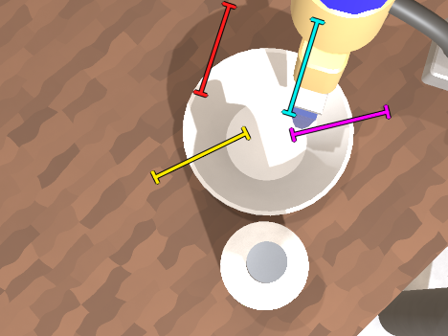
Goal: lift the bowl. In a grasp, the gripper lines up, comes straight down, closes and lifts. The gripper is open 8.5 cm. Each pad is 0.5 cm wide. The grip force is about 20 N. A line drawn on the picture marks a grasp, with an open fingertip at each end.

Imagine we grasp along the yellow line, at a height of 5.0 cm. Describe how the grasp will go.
The fingers miss it, and close on air.
